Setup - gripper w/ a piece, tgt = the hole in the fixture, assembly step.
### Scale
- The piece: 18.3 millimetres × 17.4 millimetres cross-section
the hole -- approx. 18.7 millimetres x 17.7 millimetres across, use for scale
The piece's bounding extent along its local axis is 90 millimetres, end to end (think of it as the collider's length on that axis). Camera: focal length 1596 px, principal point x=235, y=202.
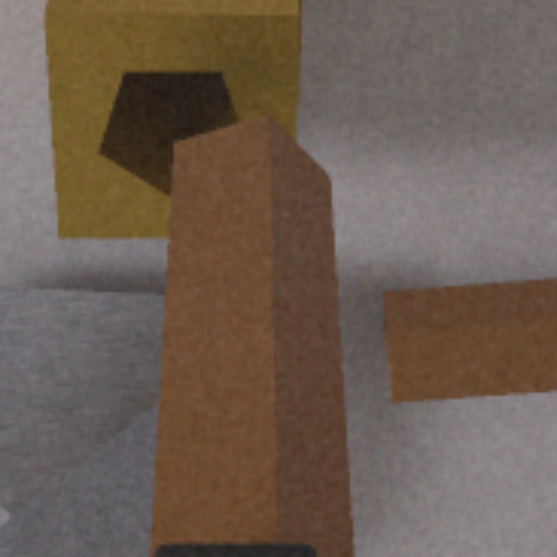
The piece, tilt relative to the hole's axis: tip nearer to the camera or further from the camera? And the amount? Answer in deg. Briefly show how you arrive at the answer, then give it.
If it were straight, the piece would be seen about 30° from end-on
It's seen about 39° from end-on
Its tail end leans 39 - 30 = 9° further from the camera, so its tip points nearer to the camera
=> nearer, 9°
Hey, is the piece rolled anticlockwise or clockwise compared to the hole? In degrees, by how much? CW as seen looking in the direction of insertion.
anticlockwise, 21°
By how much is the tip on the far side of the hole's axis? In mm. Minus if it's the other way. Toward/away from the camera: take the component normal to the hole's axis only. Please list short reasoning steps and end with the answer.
Tip at x=245, y=179, hole at x=174, y=131
Gap along the axis ≈ 13.1 mm
Pushed straight in, it lands at x=245, y=126
Its miss has a component of 7.3 px nearer to the camera
Scale that way ≈ 7.32 px/mm
Offset = 7.3 / 7.32 = 1.0 mm
=> -1.0
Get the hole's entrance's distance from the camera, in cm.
19.3 cm
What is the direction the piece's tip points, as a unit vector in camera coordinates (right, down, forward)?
[0.01, -0.64, 0.77]
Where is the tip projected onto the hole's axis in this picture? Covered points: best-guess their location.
x=170, y=184
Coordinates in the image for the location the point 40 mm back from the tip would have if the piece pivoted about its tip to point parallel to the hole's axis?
x=247, y=395
